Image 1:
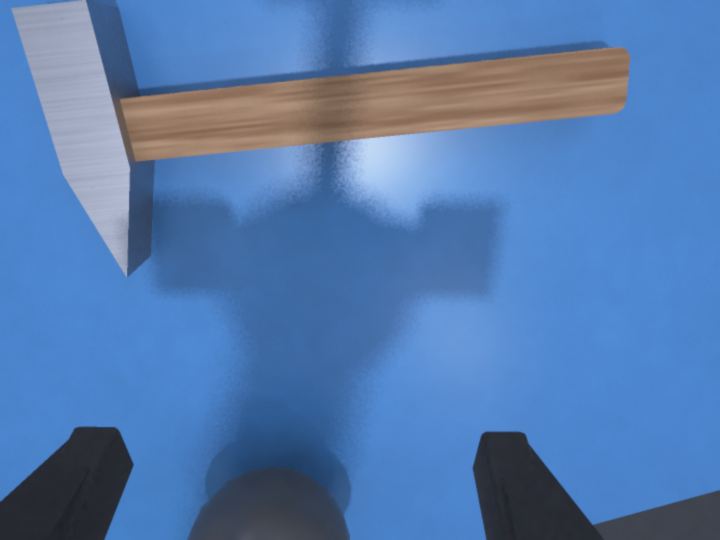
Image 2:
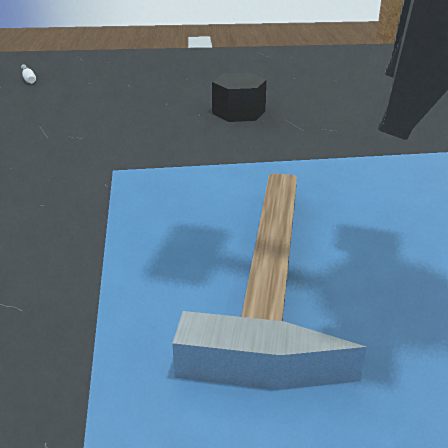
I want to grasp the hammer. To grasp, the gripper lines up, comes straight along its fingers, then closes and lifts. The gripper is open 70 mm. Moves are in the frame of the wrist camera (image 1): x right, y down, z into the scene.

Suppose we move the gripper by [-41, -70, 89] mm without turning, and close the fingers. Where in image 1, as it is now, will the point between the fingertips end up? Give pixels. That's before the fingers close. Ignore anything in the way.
[220, 178]

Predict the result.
A finger hits the hammer on the way in.
